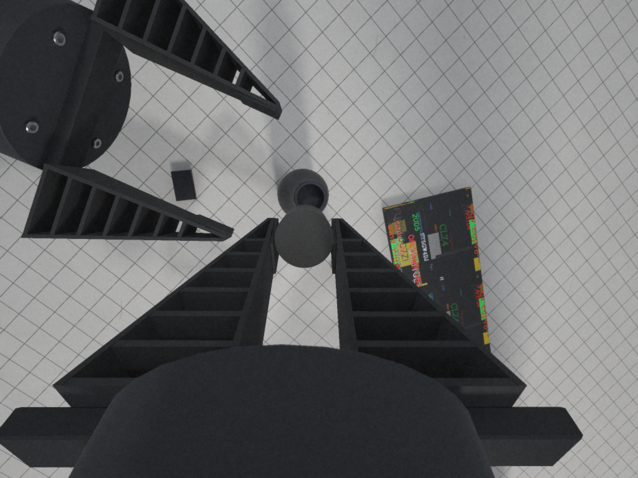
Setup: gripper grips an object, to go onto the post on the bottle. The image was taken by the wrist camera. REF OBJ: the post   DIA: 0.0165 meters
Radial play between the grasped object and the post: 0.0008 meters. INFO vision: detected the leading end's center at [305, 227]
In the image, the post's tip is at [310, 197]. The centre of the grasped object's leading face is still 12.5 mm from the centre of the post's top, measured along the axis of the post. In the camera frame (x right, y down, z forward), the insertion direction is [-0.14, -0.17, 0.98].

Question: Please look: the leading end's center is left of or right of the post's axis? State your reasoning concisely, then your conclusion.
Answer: Leading end at [305, 227], post at [310, 197]
Gap along the axis ≈ 12.5 mm
Pushed straight on, it lands at [302, 224]
Its miss has a component of 8.2 px left
Scale that way ≈ 2.01 px/mm
Offset = 8.2 / 2.01 = 4.1 mm
So: Left

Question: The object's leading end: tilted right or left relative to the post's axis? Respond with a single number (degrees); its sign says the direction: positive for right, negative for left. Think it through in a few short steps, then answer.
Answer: Leading end at [305, 227]
30 mm back along its center line: [304, 239]
If it were straight, that would be at [312, 239]
The difference has a component of 8.2 px left
At about 2.75 px/mm, that's 8.2 / 2.75 = 3.0 mm
Its rear end leans asin(3.0 / 30) = 6° that way, so its leading end points right
So: 6

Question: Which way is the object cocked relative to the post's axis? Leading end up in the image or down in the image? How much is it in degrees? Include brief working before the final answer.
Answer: Leading end at [305, 227]
30 mm back along its center line: [304, 239]
If it were straight, that would be at [312, 239]
The difference has a component of 0.5 px up in the image
At about 2.72 px/mm, that's 0.5 / 2.72 = 0.2 mm
Its rear end leans asin(0.2 / 30) = 0° that way
So: 0 deg

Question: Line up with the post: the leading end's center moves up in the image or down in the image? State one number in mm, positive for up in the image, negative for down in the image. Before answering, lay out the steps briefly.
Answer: Leading end at [305, 227], post at [310, 197]
Gap along the axis ≈ 12.5 mm
Pushed straight on, it lands at [302, 224]
Its miss has a component of 26.5 px down in the image
Scale that way ≈ 2.02 px/mm
Offset = 26.5 / 2.02 = 13.1 mm
So: 13.1

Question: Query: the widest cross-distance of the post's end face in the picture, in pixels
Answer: 34 px

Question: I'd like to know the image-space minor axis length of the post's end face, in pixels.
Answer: 33 px

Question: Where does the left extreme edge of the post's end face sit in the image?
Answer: [294, 197]

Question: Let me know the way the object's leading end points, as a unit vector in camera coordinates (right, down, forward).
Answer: [-0.04, -0.17, 0.98]
